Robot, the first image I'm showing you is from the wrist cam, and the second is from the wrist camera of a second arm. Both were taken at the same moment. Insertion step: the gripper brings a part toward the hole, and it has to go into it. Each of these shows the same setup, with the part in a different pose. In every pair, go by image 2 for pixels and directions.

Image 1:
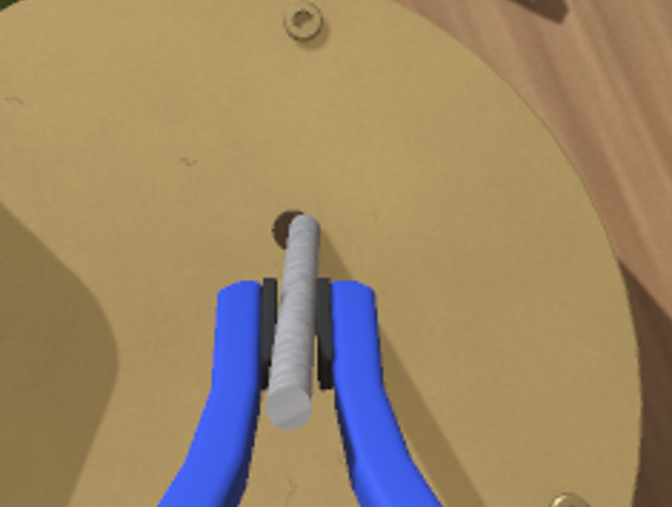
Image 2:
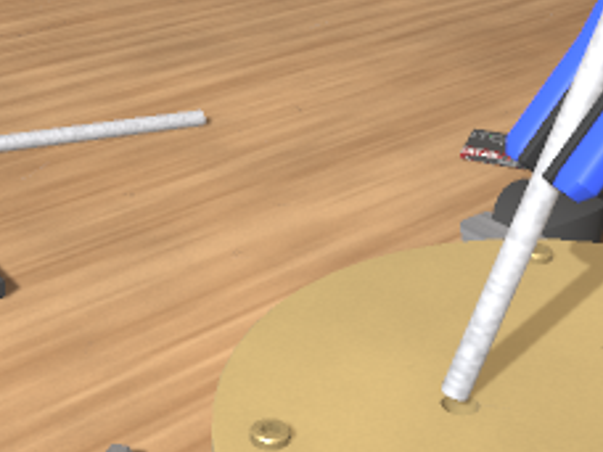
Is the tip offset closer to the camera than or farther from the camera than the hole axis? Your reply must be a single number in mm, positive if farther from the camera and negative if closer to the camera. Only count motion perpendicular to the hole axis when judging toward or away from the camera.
1.3
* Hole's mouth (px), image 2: (460, 404)
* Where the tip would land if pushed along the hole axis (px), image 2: (453, 398)

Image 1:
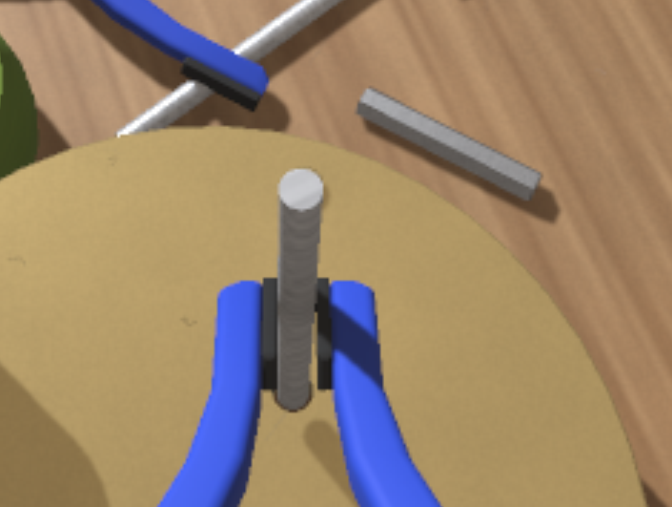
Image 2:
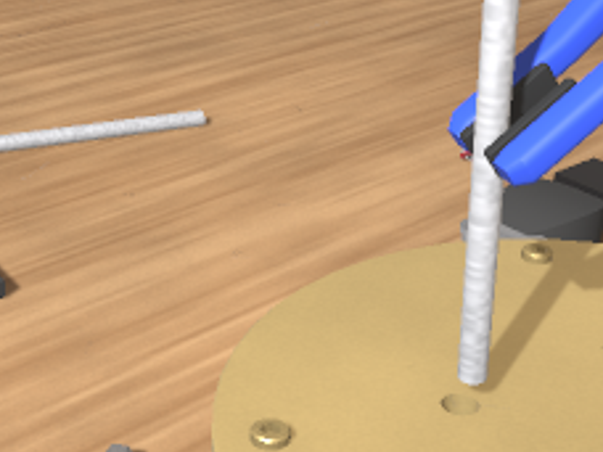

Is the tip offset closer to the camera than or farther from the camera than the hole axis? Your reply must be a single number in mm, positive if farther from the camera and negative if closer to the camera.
0.7
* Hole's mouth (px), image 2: (460, 404)
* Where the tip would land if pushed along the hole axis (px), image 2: (468, 402)
